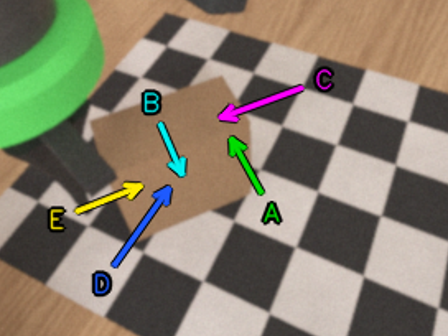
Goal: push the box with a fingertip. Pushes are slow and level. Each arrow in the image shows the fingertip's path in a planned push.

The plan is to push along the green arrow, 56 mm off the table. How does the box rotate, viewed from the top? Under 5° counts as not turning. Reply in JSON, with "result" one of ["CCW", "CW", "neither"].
{"result": "CCW"}
